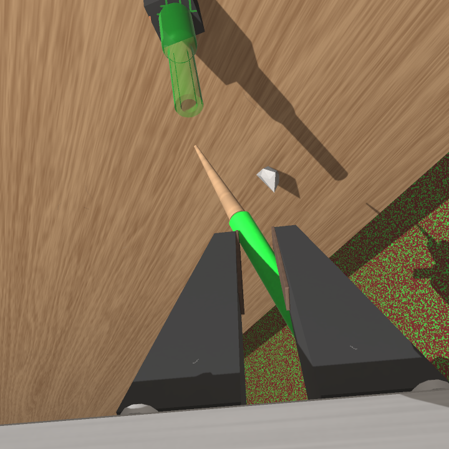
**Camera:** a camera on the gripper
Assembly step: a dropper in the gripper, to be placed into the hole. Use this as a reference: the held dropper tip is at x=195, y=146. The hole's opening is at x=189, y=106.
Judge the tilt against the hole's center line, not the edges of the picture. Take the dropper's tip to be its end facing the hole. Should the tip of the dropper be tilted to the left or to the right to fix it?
The tip should be tilted to the right.
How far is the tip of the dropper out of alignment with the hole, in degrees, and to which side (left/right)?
16 degrees, left
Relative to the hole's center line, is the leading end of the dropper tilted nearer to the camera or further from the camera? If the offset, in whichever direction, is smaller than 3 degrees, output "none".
none
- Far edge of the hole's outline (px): x=190, y=112
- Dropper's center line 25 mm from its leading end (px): x=227, y=198
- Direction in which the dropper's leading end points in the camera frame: [-0.41, -0.73, 0.55]
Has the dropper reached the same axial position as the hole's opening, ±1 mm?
No
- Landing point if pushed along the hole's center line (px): x=189, y=105
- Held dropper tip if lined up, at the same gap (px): x=195, y=146
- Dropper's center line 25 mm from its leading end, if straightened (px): x=204, y=205
